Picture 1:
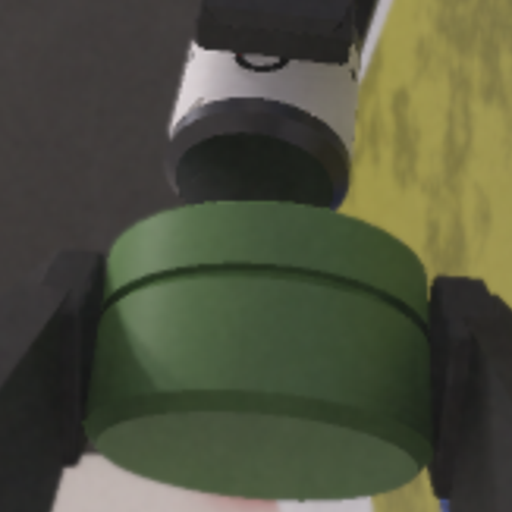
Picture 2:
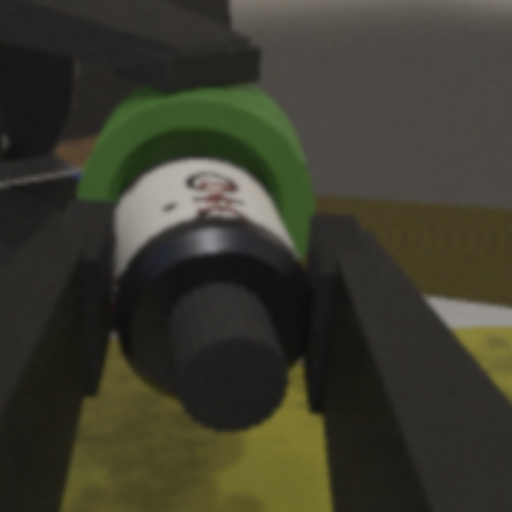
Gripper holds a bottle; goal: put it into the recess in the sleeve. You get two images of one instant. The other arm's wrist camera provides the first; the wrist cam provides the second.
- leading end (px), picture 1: (253, 186)
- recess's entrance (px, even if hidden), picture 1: (265, 276)
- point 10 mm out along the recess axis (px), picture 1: (269, 209)
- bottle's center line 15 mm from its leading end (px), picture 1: (267, 108)
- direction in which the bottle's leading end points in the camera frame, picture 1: [-0.17, 0.75, -0.64]
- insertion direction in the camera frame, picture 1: [-0.09, 0.85, -0.52]
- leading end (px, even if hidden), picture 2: (190, 227)
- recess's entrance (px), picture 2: (194, 212)
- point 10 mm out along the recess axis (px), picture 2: (192, 233)
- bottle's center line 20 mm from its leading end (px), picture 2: (207, 290)
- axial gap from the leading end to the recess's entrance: 13 mm
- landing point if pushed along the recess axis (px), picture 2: (193, 199)
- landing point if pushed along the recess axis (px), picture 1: (247, 274)
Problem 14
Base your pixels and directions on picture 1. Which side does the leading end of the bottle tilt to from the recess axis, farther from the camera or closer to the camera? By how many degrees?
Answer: 8.9° closer
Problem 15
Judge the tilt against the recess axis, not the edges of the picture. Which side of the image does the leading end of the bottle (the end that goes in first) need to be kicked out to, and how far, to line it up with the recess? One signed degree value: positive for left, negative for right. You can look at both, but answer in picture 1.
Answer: -4.5°
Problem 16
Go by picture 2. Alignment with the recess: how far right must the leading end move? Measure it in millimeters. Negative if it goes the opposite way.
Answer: 0
